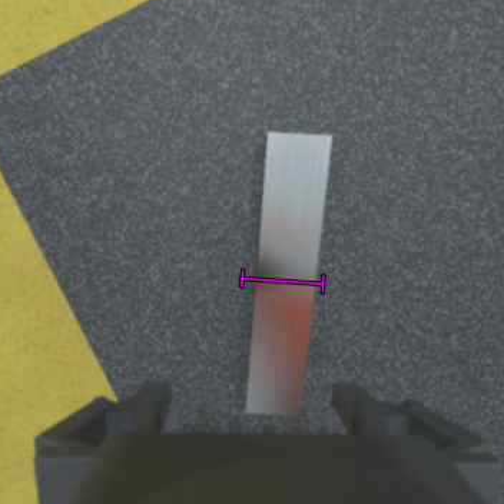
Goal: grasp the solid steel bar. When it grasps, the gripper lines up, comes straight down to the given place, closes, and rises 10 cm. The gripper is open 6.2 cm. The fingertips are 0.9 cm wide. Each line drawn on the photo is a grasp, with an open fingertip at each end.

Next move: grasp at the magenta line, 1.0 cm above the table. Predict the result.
It's held firmly, and lifts cleanly.
